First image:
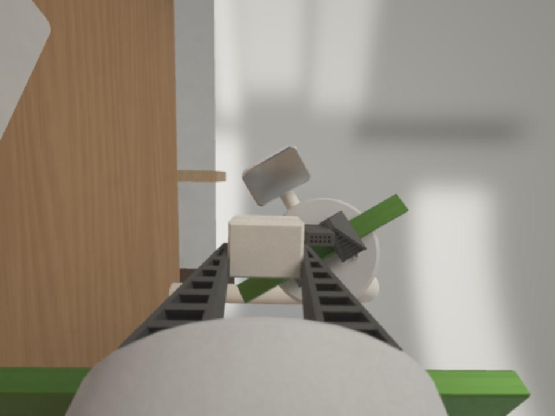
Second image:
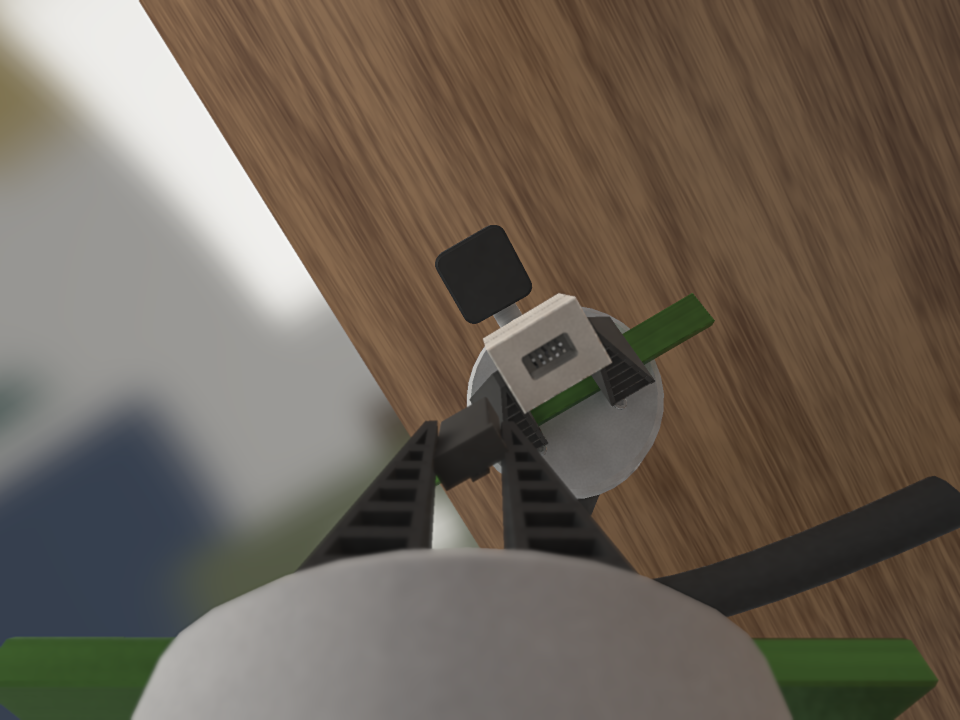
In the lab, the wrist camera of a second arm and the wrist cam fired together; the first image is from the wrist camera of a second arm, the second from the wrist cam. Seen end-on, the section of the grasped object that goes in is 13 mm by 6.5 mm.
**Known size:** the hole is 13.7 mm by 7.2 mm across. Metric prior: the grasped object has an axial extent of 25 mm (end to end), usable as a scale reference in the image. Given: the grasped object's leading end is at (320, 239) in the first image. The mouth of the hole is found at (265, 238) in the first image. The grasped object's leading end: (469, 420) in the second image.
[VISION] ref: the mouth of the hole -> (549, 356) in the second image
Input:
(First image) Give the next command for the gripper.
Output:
Move the grasped object 25 mm left and 2 mm up in the image. Then guide it straight in.
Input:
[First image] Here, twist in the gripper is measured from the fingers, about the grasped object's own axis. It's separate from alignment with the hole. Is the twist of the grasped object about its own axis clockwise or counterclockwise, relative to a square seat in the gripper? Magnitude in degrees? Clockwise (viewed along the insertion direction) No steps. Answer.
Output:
counterclockwise, 31 degrees
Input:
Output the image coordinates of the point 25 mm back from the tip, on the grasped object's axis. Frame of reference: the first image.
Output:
(312, 230)
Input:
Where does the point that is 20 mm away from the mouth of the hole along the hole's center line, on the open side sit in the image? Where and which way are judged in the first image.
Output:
(266, 230)
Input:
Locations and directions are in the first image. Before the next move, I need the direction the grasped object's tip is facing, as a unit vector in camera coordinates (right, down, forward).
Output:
[0.02, 0.08, -1.00]
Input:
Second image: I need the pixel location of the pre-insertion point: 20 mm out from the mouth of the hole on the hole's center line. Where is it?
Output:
(565, 371)
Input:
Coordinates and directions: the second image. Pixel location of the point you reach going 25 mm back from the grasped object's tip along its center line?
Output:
(469, 458)
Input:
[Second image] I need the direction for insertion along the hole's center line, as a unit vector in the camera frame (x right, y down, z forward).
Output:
[-0.03, -0.17, 0.98]
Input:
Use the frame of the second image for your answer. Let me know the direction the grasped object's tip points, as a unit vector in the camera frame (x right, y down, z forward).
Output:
[-0.02, -0.18, 0.98]
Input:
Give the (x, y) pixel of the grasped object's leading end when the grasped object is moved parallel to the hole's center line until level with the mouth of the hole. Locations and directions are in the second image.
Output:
(469, 410)
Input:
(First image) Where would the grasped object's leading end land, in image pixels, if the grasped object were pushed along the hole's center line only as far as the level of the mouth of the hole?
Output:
(324, 243)
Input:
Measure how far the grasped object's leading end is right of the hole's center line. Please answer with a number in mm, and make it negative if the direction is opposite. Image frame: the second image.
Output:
-21
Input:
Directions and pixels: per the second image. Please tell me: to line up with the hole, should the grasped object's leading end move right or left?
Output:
right
